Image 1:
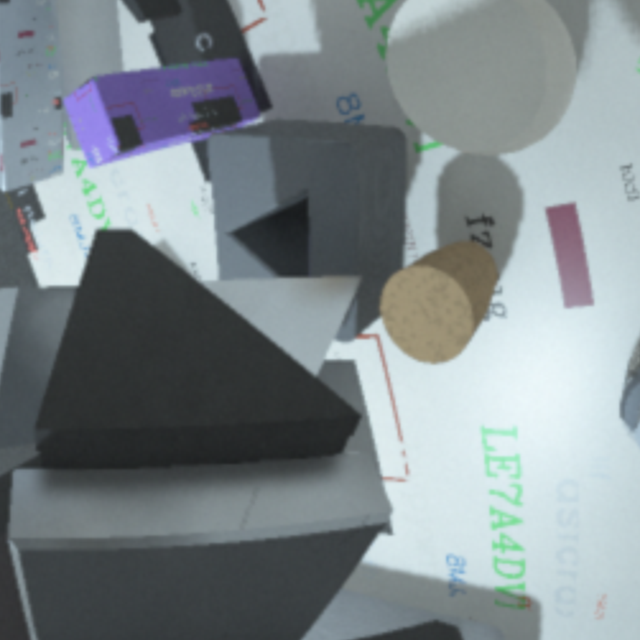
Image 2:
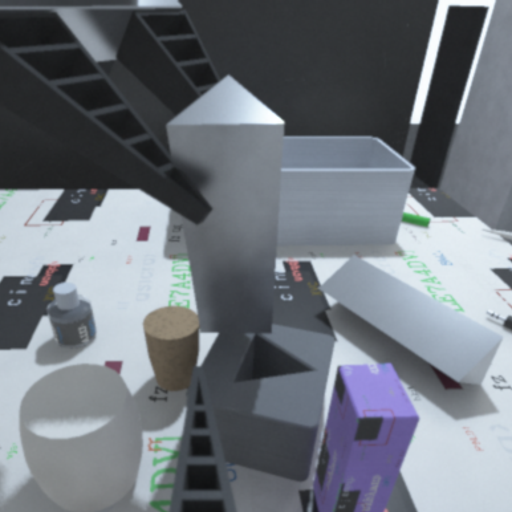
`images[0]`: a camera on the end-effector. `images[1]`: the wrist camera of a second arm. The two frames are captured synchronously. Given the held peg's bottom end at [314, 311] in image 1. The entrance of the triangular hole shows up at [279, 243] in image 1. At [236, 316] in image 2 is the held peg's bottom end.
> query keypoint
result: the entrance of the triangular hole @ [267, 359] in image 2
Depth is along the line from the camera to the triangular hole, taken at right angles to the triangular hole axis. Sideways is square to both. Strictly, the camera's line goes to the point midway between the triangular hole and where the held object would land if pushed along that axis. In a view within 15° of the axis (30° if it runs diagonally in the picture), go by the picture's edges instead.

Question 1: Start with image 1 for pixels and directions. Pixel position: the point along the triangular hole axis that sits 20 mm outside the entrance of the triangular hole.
[244, 261]

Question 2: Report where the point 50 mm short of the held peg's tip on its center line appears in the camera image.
[210, 323]

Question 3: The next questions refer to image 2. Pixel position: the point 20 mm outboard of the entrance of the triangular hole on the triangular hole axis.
[270, 328]

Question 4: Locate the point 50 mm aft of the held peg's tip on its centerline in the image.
[233, 249]

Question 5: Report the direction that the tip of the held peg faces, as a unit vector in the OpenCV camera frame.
[0.04, 0.60, 0.80]

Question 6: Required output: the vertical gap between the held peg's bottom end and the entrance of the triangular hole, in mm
11.1 mm

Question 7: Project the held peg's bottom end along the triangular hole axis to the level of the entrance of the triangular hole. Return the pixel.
[236, 333]

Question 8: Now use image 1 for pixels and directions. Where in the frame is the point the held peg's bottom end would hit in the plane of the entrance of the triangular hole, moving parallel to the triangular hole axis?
[331, 299]

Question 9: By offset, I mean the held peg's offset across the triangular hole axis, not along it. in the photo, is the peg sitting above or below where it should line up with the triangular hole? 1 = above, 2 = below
2

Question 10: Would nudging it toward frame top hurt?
No

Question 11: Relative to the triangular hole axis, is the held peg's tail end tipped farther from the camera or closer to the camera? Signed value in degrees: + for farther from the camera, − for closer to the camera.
-9

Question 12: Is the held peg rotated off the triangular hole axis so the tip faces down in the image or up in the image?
Down

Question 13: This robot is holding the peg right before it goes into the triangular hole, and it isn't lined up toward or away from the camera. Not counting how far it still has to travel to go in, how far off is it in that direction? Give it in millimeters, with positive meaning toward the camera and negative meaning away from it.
+8.0 mm

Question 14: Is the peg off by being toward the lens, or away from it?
Toward the lens, 8.0 mm.

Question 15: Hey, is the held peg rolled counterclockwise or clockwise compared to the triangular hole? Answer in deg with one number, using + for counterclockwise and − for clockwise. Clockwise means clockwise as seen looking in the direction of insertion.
-15

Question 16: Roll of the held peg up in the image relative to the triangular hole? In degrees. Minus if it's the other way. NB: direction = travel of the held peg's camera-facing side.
-15
